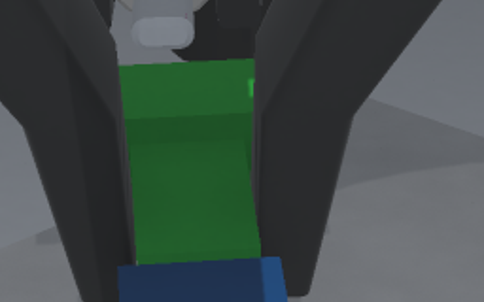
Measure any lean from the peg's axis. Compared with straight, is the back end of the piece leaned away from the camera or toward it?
Away from the camera
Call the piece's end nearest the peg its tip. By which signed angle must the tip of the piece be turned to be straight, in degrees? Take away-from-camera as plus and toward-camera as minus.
+9°
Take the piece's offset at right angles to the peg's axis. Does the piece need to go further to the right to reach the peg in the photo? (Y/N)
N
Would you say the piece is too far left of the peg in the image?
No
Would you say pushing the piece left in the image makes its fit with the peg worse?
No
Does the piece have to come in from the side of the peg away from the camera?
Yes
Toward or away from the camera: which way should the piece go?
Toward the camera
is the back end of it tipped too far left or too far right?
right
